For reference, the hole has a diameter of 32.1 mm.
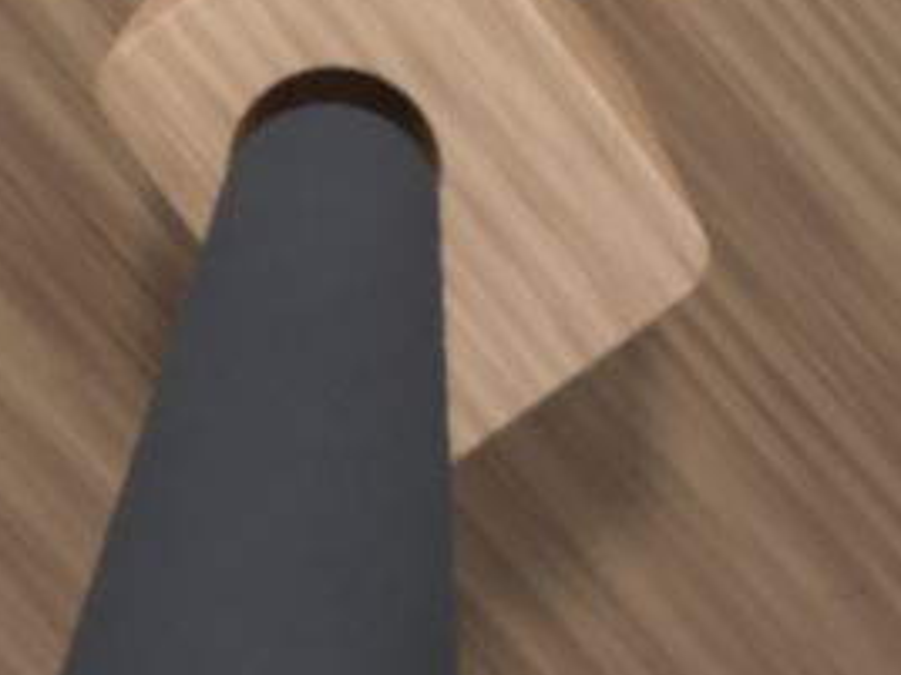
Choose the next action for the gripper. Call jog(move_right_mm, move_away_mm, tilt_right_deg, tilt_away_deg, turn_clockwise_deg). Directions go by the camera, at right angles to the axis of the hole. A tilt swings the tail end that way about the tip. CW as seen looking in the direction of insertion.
jog(0.0, -0.3, 0, 0, 0)
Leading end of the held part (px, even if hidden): [330, 208]
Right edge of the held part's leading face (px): [428, 221]
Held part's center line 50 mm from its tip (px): [303, 394]
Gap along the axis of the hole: 13.0 mm
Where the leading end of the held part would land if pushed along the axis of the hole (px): [334, 173]
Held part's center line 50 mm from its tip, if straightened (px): [307, 394]
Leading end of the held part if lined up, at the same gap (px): [330, 206]
